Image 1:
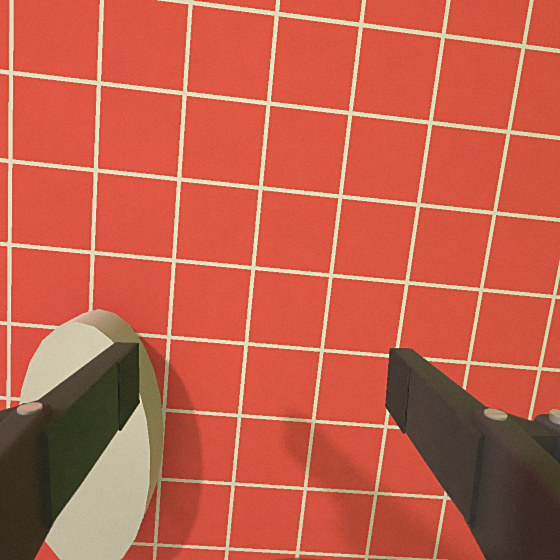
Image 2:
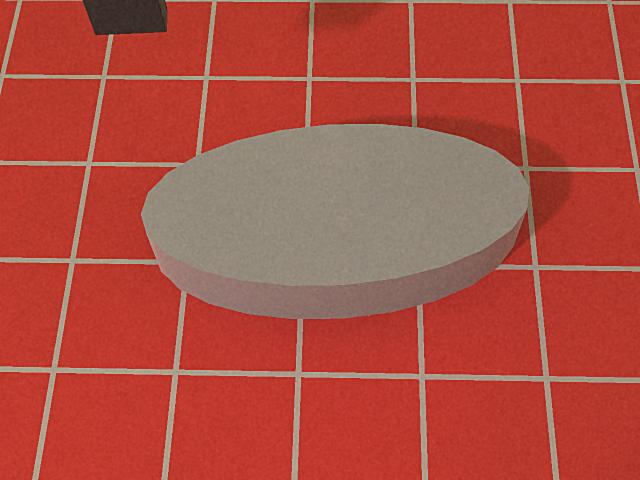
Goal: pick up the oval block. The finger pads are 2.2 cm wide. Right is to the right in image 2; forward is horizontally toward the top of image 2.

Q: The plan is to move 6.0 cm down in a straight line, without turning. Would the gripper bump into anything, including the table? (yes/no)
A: no
